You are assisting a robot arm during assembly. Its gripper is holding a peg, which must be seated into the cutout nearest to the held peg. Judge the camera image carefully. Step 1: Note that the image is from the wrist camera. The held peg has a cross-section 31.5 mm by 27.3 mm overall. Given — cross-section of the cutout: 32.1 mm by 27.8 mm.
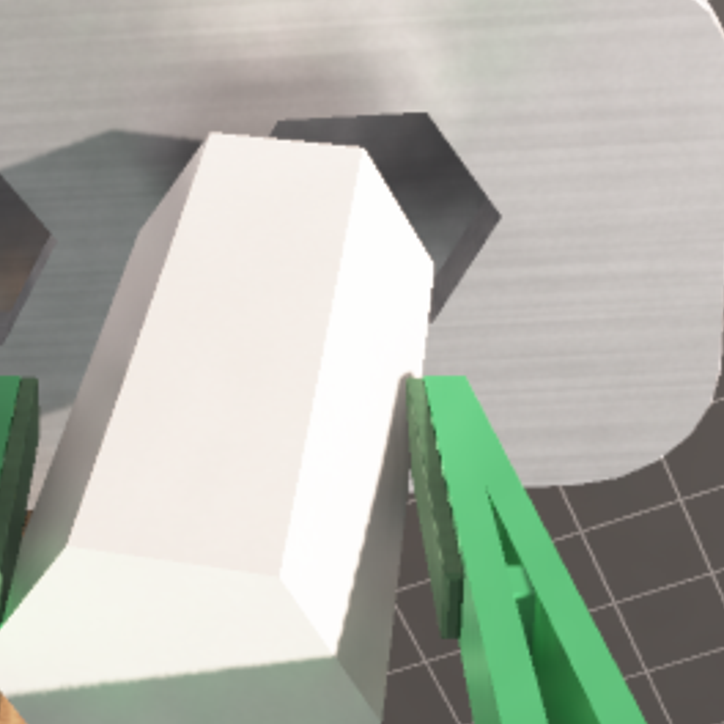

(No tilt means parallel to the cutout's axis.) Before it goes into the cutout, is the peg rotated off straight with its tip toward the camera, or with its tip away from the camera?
It's rotated with its tip toward the camera.
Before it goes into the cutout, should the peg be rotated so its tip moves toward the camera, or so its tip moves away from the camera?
It should be rotated so its tip moves away from the camera.
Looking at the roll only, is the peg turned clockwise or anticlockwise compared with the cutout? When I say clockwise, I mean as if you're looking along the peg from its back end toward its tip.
Clockwise
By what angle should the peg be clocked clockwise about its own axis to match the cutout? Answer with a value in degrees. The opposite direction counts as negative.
-5
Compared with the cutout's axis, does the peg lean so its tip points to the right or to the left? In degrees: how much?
Right, 10°
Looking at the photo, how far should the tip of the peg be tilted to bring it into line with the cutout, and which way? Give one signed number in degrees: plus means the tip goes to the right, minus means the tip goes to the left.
-10°
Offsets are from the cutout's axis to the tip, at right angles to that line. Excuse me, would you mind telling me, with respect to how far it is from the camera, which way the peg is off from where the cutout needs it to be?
Too near the camera
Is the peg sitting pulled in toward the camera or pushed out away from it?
Pulled in toward the camera, 3.8 mm.
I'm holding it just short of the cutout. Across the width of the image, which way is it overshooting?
To the left.
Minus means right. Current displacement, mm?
8.1 mm
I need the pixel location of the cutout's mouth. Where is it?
(357, 224)
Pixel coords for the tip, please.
(284, 248)
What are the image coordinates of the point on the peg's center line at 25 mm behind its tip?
(244, 410)
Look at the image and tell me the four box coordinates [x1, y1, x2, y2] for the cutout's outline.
[222, 112, 493, 329]
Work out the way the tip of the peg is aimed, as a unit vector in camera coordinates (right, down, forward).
[0.18, -0.45, 0.87]
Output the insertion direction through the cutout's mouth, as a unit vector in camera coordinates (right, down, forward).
[0.02, -0.41, 0.91]
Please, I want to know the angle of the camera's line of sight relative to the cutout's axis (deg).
33°
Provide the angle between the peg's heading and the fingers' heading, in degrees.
14°
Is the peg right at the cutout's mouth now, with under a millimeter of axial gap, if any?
No
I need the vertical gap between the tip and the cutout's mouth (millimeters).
9.5 mm
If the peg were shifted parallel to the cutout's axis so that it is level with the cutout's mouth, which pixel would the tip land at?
(282, 200)
